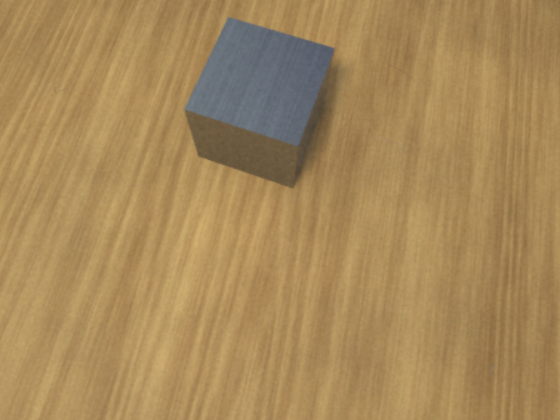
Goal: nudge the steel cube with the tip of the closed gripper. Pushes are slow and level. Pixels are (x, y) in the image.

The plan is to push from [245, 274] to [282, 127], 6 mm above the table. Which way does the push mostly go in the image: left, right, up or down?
up

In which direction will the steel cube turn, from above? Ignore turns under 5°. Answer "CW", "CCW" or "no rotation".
CCW
